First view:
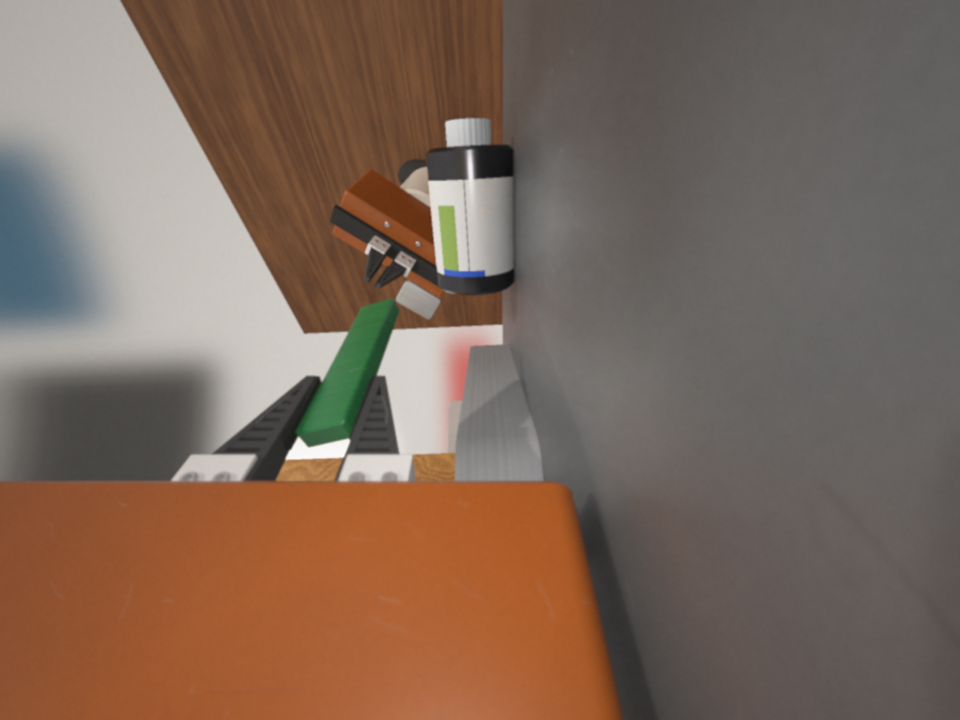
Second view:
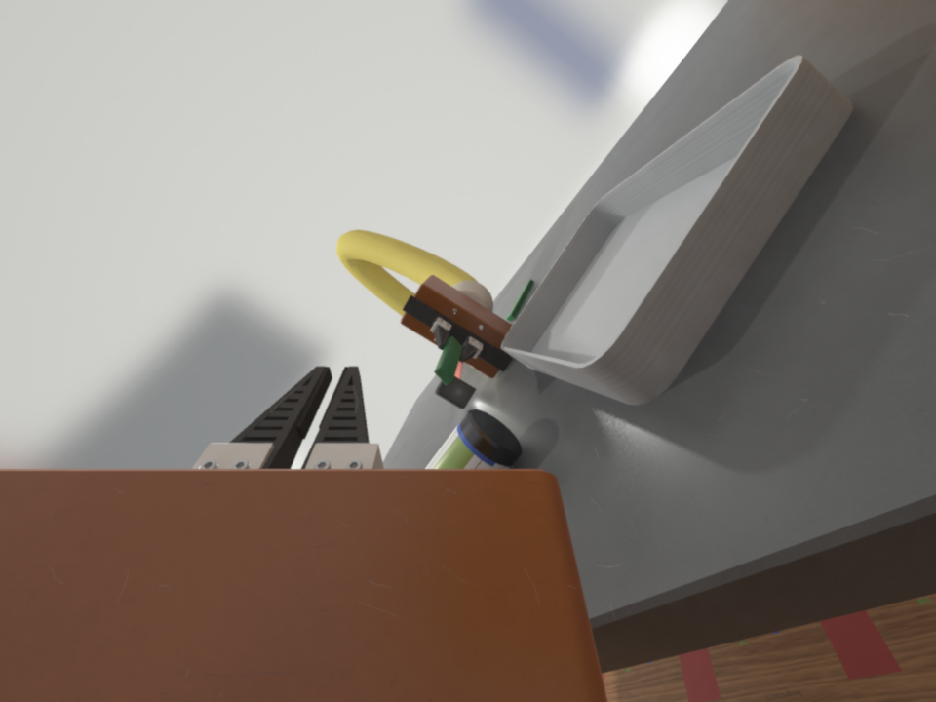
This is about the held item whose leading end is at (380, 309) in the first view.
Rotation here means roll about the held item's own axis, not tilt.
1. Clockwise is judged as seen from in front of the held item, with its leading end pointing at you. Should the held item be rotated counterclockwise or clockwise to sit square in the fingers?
counterclockwise
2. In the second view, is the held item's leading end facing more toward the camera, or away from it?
toward
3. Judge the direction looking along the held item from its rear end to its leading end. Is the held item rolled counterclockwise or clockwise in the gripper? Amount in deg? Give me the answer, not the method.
counterclockwise, 17°
